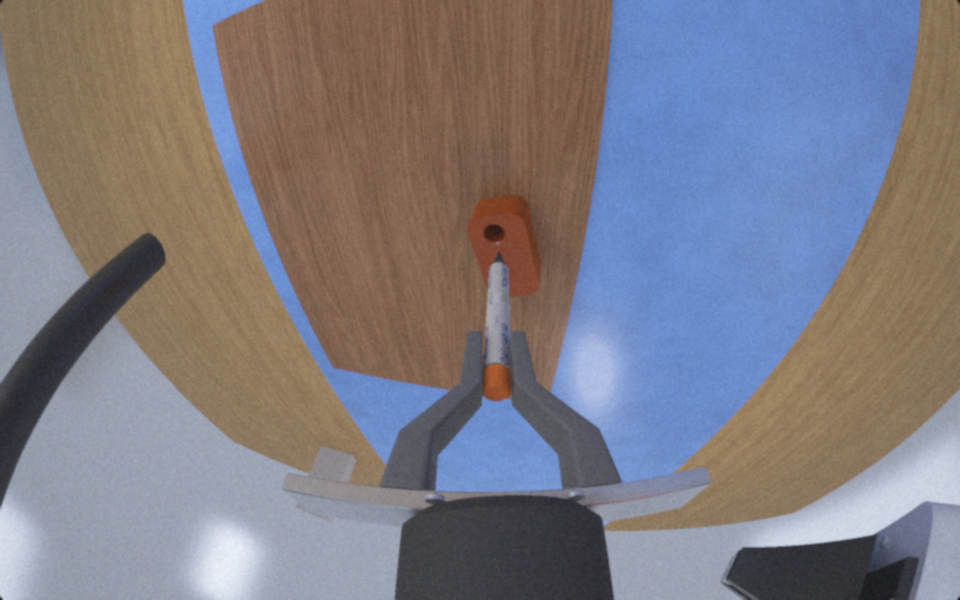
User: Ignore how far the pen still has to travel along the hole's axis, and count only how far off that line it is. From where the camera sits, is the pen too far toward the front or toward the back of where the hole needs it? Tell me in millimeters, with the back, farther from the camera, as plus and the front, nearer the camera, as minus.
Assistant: -2.9 mm
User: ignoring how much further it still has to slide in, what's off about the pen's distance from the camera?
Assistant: it's too close
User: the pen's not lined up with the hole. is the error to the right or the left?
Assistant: to the right
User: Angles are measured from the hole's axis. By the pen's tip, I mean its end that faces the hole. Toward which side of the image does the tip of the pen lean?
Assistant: Left
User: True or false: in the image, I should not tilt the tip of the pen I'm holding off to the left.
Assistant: True
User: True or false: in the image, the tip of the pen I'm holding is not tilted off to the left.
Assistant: False
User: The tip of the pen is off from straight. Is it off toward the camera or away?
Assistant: away
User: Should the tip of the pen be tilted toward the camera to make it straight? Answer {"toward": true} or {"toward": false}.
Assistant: {"toward": true}
